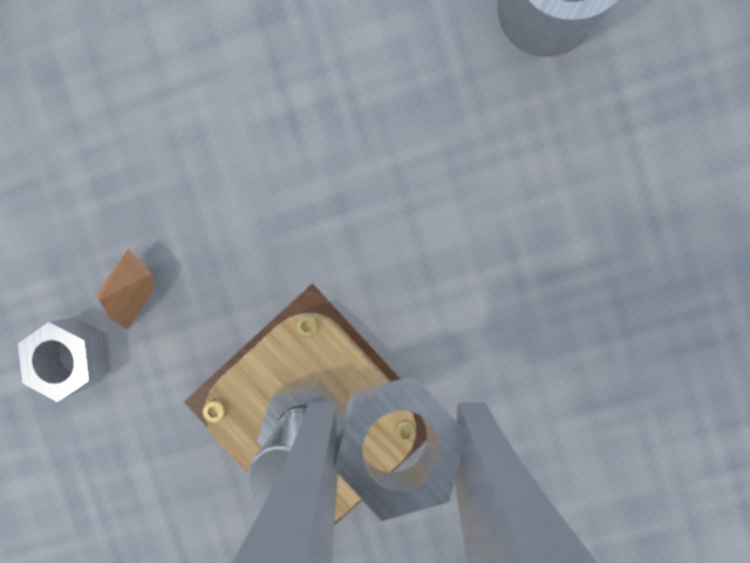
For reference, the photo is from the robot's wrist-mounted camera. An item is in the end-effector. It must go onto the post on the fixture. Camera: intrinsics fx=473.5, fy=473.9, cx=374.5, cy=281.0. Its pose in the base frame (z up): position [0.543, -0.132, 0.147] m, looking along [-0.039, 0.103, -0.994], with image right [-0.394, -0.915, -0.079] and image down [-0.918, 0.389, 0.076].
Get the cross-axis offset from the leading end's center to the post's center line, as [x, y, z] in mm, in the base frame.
[0.4, 22.9, 2.3]
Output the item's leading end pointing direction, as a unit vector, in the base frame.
[-0.09, 0.23, -0.97]
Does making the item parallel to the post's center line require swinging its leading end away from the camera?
no
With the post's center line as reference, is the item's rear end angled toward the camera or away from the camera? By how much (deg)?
toward, 7°
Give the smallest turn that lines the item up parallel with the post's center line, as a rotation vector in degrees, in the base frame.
[-8, -3, 0]
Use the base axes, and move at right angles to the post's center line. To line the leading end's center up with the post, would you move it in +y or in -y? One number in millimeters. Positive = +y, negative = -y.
22.9
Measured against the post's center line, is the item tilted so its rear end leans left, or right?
right
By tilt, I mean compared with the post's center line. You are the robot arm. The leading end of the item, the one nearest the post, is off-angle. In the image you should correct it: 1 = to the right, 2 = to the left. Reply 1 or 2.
1
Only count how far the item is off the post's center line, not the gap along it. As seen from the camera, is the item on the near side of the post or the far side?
near
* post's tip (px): (278, 477)
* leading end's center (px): (393, 436)
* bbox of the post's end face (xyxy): [247, 447, 309, 508]
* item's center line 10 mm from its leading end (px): (401, 450)
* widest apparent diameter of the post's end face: 61 px
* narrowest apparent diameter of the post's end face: 61 px
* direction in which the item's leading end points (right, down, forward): [-0.10, 0.10, 0.99]
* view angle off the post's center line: 25°
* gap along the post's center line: 2.9 mm
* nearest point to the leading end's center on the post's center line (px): (275, 484)
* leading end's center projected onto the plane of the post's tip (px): (392, 431)
